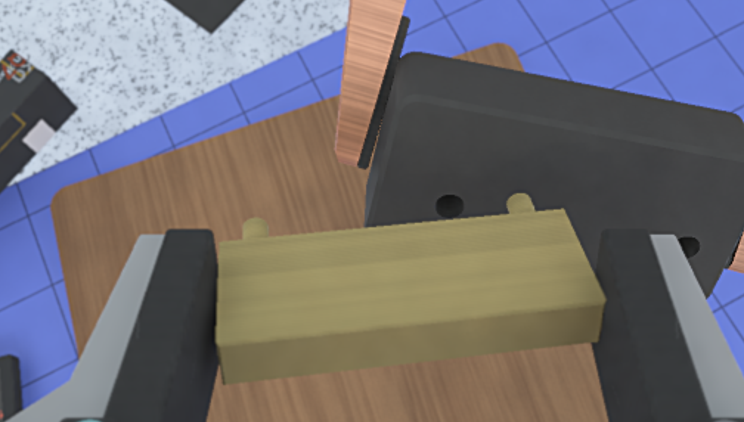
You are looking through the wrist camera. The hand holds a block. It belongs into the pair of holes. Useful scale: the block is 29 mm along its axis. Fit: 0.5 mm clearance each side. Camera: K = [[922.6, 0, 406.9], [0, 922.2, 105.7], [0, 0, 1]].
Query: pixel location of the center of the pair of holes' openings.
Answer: (569, 227)

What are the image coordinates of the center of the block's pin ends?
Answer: (388, 212)

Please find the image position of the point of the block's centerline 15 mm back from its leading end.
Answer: (402, 275)

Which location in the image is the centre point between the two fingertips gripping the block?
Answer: (407, 279)

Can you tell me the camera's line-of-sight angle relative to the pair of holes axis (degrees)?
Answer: 39

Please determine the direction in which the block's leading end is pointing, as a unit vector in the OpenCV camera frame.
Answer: [-0.15, -0.53, 0.83]

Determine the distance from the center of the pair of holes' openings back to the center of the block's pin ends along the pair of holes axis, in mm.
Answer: 7.1

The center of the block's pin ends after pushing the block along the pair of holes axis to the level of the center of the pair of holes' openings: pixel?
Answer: (389, 187)

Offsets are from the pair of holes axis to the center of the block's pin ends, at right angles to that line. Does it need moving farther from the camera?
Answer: Yes.

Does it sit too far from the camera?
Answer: No.

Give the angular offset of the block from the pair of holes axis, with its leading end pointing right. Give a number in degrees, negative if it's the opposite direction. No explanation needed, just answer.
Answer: -8

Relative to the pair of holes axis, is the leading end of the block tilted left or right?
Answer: Left

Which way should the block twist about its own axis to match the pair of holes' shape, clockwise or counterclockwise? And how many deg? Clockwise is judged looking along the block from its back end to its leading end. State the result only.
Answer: 13° clockwise

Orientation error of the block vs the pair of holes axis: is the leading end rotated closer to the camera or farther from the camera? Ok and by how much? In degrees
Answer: 3° closer

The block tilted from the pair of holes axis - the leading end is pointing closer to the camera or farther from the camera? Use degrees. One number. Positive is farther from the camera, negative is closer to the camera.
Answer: -3

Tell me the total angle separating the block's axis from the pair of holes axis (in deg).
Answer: 8
